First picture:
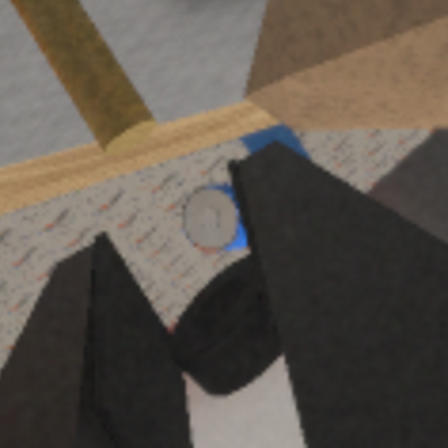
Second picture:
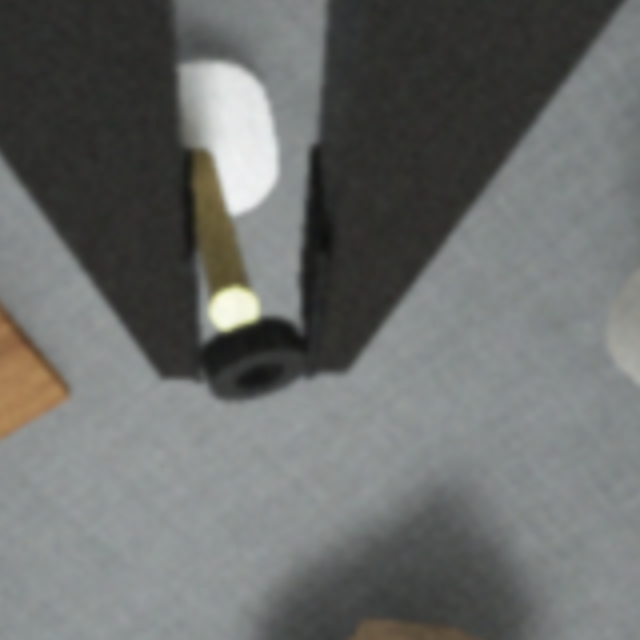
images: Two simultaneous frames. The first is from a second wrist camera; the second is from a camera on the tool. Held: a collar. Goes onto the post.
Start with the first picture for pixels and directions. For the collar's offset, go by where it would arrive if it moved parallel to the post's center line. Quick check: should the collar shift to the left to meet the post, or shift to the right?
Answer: It should shift to the right.
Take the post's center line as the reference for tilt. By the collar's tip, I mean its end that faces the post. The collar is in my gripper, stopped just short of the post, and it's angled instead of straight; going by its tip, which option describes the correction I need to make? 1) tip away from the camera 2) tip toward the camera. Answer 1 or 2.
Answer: 1
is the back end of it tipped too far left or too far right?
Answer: right
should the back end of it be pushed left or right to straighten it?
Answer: left
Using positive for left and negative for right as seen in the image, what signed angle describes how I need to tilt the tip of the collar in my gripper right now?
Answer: -13°
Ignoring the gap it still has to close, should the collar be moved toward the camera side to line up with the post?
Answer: No
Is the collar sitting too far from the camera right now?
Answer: No
